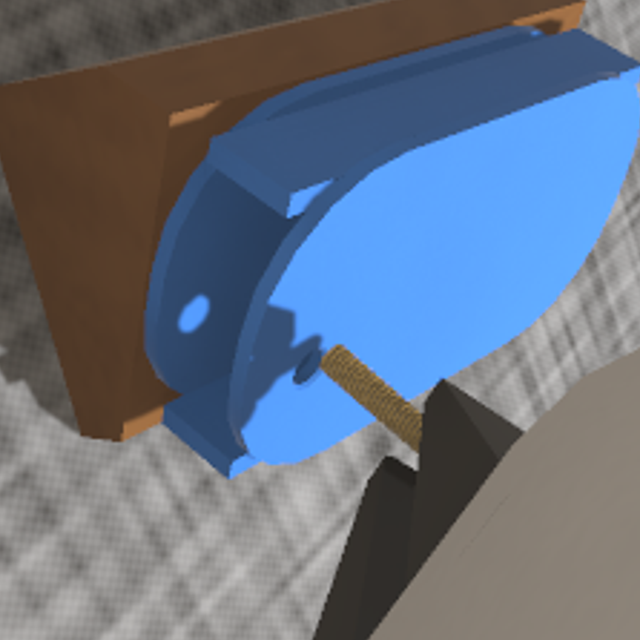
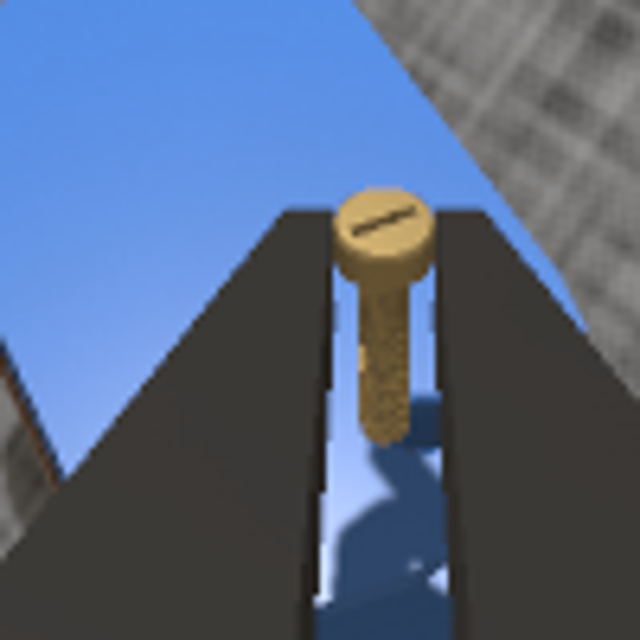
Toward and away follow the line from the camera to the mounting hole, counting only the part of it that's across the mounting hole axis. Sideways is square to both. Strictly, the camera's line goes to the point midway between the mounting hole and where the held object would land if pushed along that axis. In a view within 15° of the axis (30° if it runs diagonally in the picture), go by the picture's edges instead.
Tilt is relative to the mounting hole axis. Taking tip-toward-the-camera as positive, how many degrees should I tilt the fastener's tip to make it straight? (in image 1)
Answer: -5 degrees
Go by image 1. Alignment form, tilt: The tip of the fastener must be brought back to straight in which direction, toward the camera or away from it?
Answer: The tip must be brought back 5° away from the camera.
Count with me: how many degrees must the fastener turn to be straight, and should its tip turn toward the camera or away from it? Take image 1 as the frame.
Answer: 5 degrees, away from the camera.
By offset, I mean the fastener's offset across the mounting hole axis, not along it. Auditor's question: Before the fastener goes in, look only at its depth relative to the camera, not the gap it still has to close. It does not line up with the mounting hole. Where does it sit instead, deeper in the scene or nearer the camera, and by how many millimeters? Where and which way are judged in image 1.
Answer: Nearer the camera, 2.4 mm
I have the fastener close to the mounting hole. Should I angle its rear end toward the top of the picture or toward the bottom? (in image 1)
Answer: Top
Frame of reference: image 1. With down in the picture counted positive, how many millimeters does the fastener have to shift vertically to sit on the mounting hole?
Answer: 2.5 mm
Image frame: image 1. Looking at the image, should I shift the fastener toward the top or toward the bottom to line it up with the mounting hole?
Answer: Shift it toward the bottom of the image.
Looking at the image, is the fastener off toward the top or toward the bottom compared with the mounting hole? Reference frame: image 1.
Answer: It's off toward the top of the image.
